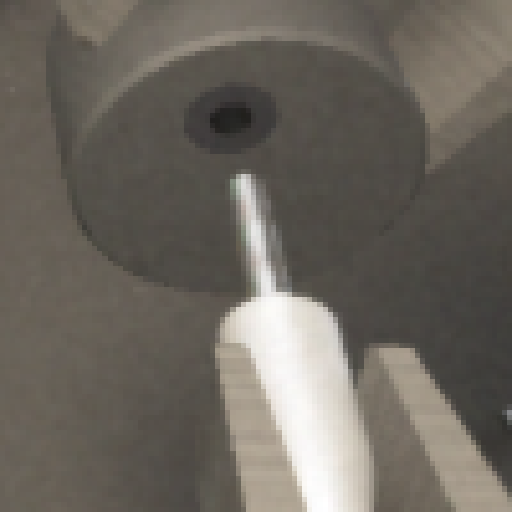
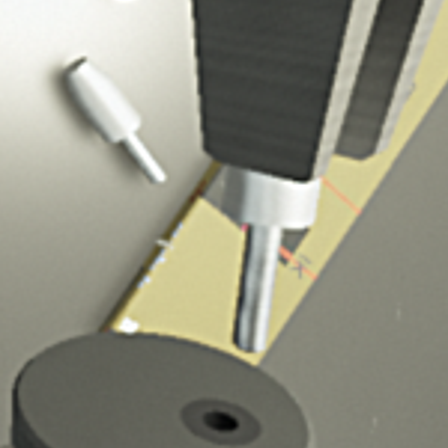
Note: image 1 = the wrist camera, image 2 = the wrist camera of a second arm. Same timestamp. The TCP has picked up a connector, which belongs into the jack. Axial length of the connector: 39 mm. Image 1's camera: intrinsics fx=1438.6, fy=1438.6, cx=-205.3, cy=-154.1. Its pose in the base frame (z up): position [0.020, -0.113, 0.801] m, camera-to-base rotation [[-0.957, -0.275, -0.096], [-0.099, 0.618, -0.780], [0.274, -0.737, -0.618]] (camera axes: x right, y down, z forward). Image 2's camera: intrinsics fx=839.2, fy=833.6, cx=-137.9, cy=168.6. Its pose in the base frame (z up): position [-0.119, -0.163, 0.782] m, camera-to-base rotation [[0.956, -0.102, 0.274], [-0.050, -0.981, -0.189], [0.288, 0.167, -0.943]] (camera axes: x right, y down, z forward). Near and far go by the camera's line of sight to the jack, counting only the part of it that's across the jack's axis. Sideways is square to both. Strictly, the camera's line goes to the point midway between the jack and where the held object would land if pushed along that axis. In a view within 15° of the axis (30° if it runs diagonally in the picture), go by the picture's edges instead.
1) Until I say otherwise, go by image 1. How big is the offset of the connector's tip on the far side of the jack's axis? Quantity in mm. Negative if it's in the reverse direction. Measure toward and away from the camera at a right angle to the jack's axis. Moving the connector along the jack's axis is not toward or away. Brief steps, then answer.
Image 1: tip at (244, 185), jack at (231, 119)
Image 2: tip at (247, 347), jack at (220, 421)
Let g be the gap along the axis, d the offset away from image 1's camera, and s the offset to the right in image 1
s ≈ -0.9 mm
In image 1 it looks 6.4 mm out along the axis: 0.69 g + 0.73 d = 6.4
In image 2 it looks 2.0 mm across the axis (right is positive): -0.99 d - 0.14 s = 2.0
Solving: g = 11.3 mm, d = -1.9 mm
Final answer: -1.9
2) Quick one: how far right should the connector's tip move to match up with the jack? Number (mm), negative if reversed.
0.9
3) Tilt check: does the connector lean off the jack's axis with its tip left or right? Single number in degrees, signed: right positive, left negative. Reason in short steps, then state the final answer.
Tip at (244, 185)
30 mm back along its center line: (305, 455)
If it were straight, that would be at (335, 447)
The difference has a component of 31.8 px left
At about 12.61 px/mm, that's 31.8 / 12.61 = 2.5 mm
Its rear end leans asin(2.5 / 30) = 5° that way, so its tip points right
Final answer: 5
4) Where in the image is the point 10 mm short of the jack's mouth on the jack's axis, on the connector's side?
(254, 186)
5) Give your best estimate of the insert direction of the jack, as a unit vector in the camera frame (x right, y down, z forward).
[0.02, -0.51, 0.86]
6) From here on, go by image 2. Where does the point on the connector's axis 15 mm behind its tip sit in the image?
(262, 236)
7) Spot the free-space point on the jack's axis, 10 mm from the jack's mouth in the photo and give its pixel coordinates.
(228, 356)
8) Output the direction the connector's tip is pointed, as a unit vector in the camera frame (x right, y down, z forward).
[0.00, 0.96, 0.27]
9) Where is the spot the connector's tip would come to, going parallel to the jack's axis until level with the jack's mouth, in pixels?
(237, 422)
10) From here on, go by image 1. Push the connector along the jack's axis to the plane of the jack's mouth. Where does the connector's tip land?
(218, 108)
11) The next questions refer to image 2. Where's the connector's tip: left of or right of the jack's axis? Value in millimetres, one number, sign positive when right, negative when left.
2.0
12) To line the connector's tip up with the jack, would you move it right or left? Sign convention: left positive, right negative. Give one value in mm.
2.0
